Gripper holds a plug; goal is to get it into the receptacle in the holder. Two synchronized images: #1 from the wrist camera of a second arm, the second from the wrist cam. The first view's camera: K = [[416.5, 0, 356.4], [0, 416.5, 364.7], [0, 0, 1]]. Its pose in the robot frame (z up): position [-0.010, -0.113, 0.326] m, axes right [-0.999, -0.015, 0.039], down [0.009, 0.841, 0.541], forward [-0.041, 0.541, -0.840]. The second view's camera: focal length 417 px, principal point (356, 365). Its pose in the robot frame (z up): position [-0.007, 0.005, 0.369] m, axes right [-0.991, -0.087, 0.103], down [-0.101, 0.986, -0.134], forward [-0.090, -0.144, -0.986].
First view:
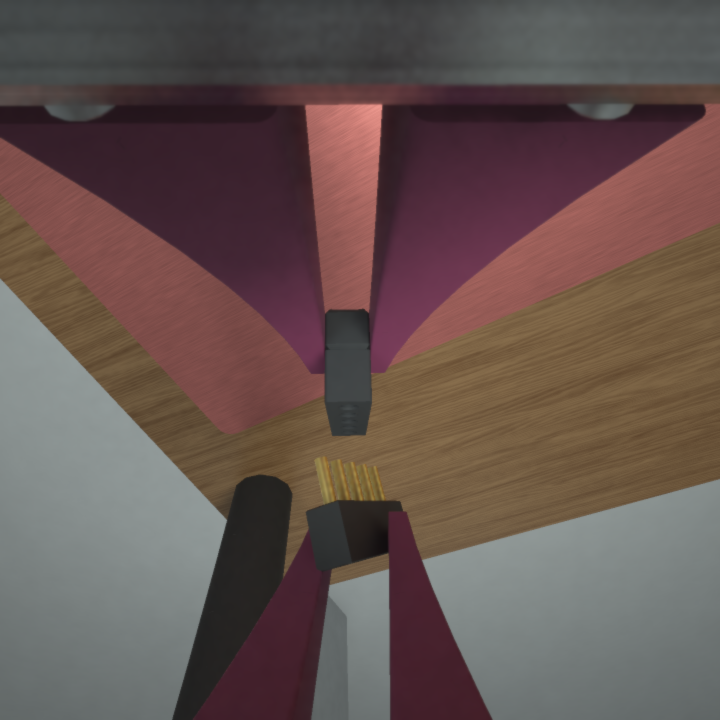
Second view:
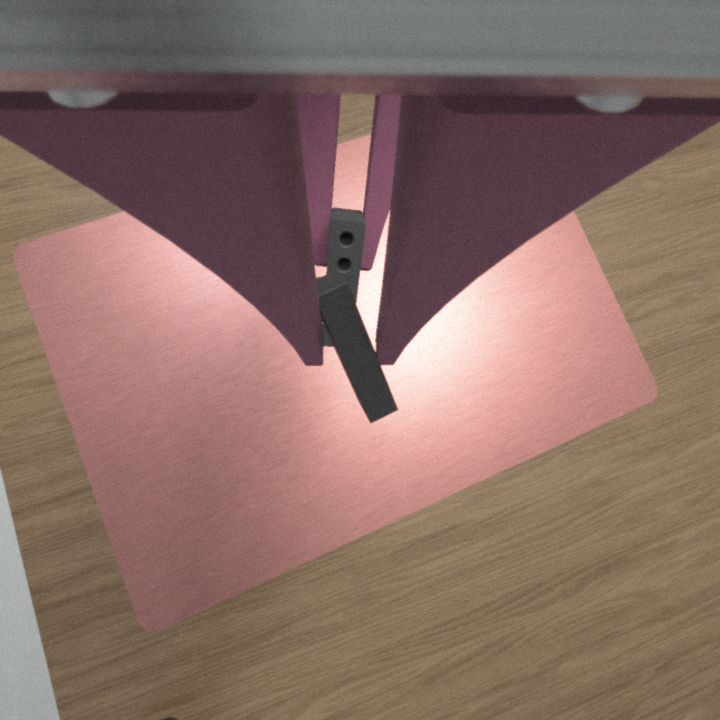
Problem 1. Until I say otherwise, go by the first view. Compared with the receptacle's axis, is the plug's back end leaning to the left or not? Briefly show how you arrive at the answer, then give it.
Leading end at (349, 463)
20 mm back along its center line: (367, 536)
If it were straight, that would be at (350, 539)
The difference has a component of 16.8 px to the right
At about 3.73 px/mm, that's 16.8 / 3.73 = 4.5 mm
Its back end leans asin(4.5 / 20) = 13° that way, so its leading end points to the left
Answer: No

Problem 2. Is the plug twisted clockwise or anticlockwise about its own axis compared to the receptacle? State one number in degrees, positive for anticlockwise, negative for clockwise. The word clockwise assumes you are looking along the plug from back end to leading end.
27

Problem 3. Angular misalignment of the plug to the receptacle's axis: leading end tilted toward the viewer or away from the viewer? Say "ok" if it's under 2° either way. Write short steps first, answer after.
If it were straight, the plug would be seen about 83° from end-on
It's seen about 78° from end-on
Its back end leans 83 - 78 = 5° toward the viewer, so its leading end points away from the viewer
Answer: Away

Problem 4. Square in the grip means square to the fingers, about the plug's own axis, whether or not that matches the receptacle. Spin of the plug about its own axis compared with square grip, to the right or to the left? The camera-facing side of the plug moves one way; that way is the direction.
Left

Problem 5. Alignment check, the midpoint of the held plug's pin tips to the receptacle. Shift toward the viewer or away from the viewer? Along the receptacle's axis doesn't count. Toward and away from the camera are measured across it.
Toward
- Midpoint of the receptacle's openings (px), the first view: (348, 421)
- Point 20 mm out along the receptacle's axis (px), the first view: (349, 498)
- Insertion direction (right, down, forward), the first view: [-0.02, -0.94, 0.34]
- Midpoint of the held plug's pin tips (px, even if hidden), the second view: (338, 327)
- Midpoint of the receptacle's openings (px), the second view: (341, 289)
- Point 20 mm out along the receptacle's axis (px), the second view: (341, 312)
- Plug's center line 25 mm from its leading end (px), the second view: (360, 359)
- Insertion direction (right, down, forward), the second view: [-0.03, -0.49, 0.87]
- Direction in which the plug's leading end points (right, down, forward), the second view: [-0.26, -0.41, 0.87]
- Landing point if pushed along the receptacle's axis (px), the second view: (339, 314)
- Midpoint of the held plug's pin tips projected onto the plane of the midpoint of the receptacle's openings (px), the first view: (348, 428)
